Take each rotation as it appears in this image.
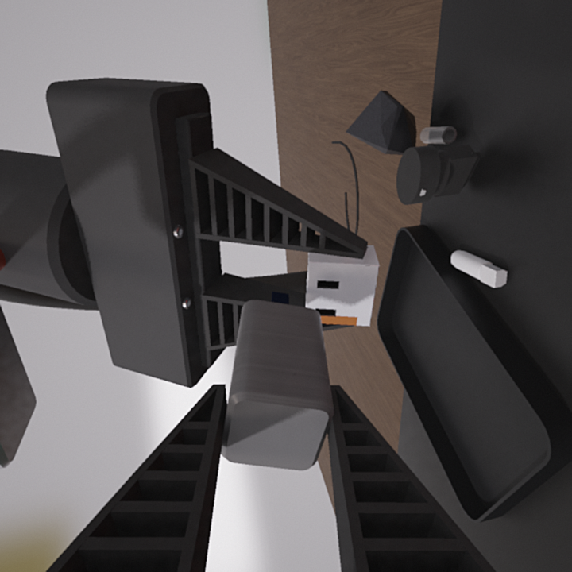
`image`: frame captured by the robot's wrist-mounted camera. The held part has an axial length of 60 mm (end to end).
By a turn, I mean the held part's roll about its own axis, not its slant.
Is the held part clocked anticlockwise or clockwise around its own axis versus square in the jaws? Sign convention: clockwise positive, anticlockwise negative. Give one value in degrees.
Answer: 9
